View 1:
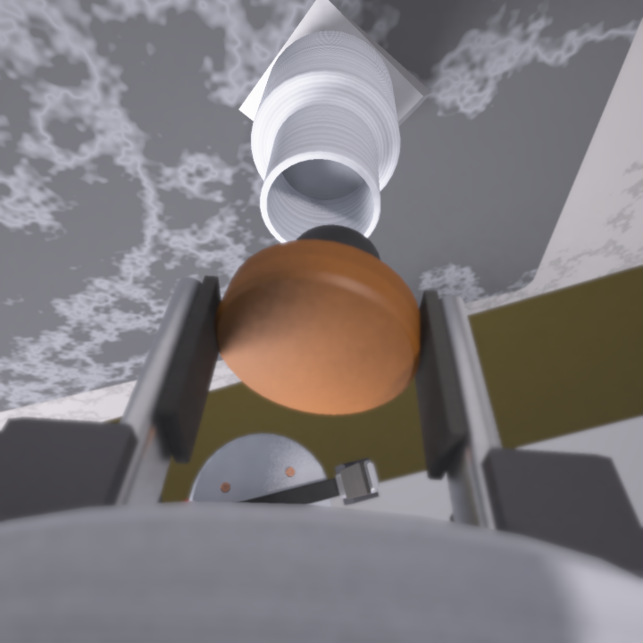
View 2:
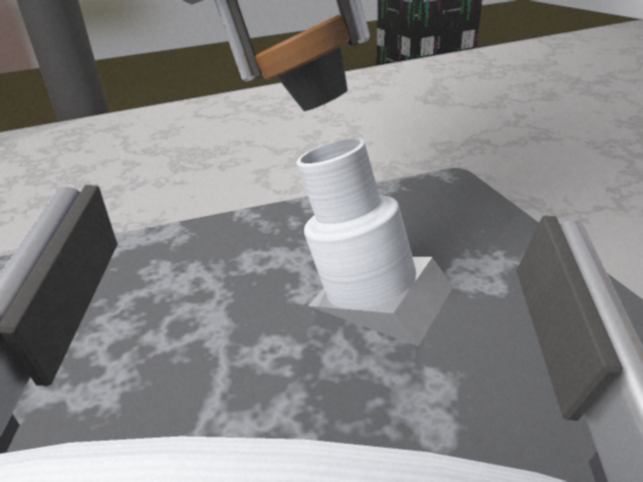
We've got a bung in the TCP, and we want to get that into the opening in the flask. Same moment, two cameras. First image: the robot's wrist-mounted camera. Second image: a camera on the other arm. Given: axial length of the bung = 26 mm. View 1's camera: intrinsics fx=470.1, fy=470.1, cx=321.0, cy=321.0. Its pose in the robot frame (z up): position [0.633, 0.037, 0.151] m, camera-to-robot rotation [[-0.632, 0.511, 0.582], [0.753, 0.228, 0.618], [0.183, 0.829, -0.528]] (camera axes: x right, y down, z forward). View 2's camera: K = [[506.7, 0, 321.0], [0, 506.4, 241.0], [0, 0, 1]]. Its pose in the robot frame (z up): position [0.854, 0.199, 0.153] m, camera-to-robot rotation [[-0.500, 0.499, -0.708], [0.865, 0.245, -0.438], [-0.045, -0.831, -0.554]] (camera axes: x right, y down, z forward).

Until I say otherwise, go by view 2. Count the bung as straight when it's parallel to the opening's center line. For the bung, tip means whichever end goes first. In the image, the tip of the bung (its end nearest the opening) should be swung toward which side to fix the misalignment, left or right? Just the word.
left

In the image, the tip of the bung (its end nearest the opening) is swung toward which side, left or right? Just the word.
right

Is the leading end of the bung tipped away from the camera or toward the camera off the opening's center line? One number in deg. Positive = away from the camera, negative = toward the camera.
-1
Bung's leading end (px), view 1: [335, 264]
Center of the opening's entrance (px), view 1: [320, 209]
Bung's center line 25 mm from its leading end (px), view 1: [314, 350]
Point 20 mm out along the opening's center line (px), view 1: [315, 262]
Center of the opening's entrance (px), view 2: [330, 151]
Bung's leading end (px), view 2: [325, 100]
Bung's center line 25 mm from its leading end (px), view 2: [298, 38]
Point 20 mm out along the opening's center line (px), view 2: [315, 103]
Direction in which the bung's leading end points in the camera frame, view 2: [0.41, 0.83, 0.37]
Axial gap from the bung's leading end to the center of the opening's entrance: 20.1 mm
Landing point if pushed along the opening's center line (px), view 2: [339, 148]
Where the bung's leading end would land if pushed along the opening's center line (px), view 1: [337, 211]

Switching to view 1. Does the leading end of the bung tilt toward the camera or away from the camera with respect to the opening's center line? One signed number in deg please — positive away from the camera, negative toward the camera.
+1

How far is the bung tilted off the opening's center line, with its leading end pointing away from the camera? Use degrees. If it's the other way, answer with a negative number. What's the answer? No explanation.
+1

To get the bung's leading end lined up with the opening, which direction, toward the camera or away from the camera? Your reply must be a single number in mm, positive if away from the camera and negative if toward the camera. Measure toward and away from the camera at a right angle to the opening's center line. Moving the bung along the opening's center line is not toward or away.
-0.1

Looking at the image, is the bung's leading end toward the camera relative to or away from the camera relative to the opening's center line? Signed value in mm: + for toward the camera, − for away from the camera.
-0.1
